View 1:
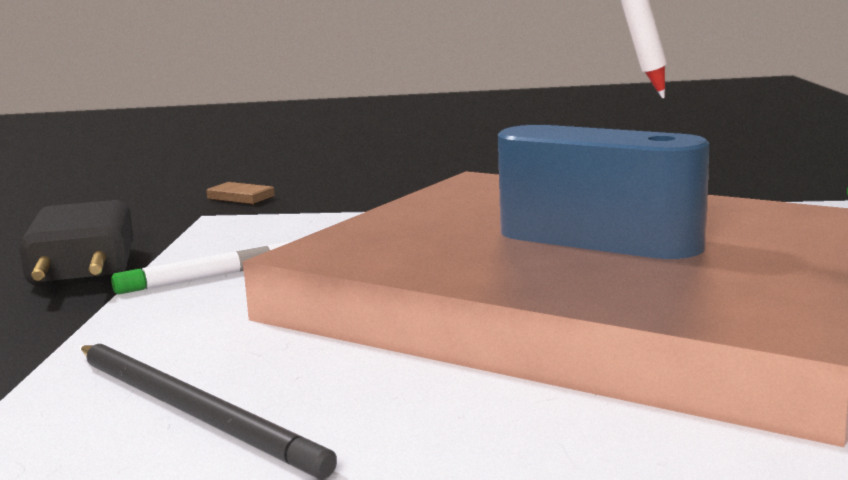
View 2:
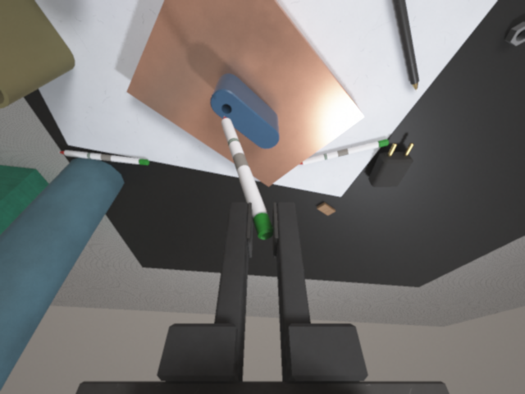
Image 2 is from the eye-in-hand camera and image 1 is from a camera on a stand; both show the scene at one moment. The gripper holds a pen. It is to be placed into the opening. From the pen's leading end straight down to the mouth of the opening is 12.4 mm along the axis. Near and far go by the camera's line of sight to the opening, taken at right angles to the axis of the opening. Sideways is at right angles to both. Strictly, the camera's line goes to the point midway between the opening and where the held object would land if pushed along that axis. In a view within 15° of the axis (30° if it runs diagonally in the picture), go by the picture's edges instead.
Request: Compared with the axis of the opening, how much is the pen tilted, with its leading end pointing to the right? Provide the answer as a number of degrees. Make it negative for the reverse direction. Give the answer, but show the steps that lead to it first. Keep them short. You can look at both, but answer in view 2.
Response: Leading end at (224, 116)
50 mm back along its center line: (237, 154)
If it were straight, that would be at (212, 157)
The difference has a component of 23.3 px to the right
At about 1.65 px/mm, that's 23.3 / 1.65 = 14.1 mm
Its back end leans asin(14.1 / 50) = 16° that way, so its leading end points to the left
=> -16

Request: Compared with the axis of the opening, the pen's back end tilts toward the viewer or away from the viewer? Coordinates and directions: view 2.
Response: toward
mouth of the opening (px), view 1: (661, 138)
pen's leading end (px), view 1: (663, 97)
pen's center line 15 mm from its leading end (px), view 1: (649, 50)
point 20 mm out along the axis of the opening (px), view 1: (662, 72)
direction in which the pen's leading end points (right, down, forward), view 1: [0.34, 0.89, 0.31]
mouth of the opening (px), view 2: (226, 109)
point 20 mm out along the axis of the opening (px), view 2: (223, 121)
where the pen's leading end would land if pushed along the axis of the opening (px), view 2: (226, 109)
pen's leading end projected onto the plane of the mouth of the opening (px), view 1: (662, 138)

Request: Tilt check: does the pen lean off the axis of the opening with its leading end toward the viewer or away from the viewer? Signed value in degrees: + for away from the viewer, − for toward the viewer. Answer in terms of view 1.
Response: +7

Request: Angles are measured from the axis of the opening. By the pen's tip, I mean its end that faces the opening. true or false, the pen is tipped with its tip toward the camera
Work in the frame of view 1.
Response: false
